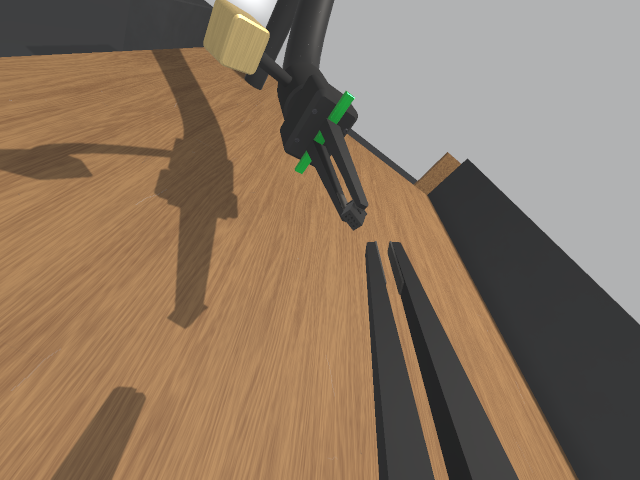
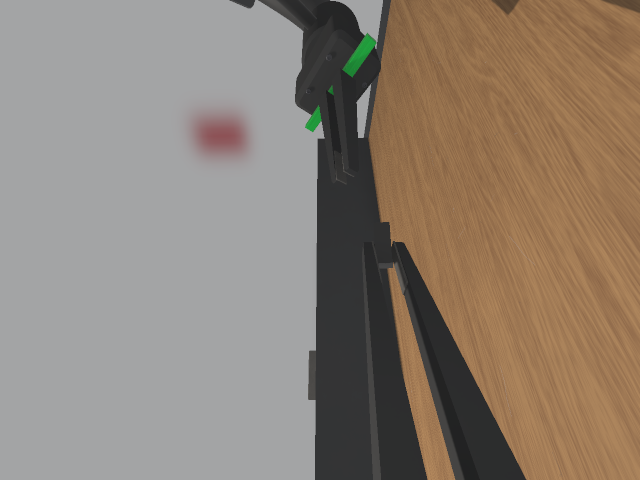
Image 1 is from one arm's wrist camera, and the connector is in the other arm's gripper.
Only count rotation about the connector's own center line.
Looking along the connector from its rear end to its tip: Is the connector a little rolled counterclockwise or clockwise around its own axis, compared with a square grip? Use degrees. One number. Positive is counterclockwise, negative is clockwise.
+13
